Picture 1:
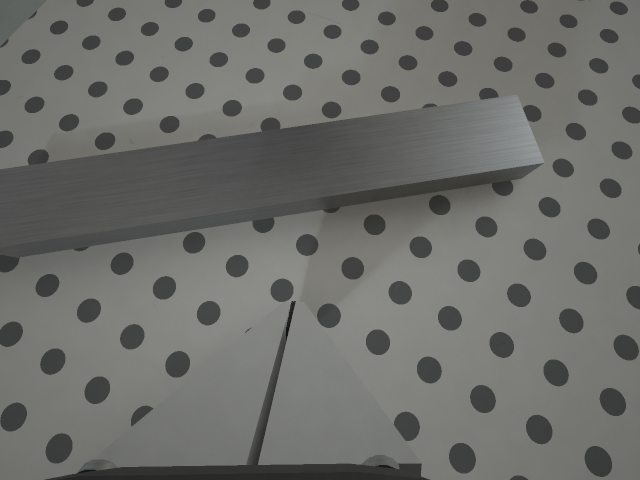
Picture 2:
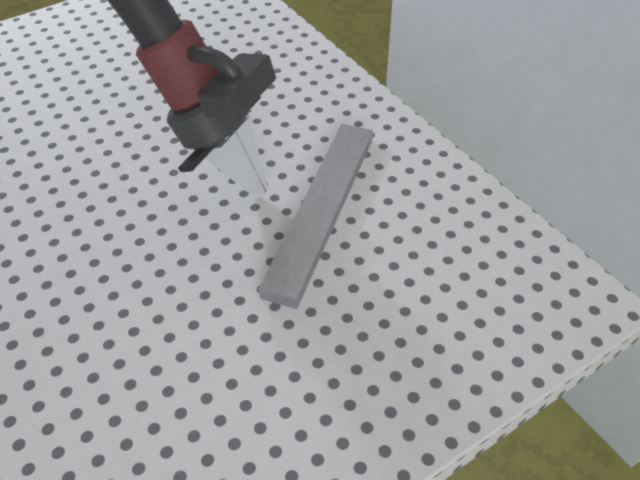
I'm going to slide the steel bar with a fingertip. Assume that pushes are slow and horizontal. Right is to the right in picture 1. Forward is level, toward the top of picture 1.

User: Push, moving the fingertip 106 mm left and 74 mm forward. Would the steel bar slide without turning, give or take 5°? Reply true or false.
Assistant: false

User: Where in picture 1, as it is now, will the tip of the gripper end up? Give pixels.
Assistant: (62, 151)

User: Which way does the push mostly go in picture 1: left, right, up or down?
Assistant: left

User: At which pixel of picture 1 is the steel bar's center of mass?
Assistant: (271, 174)
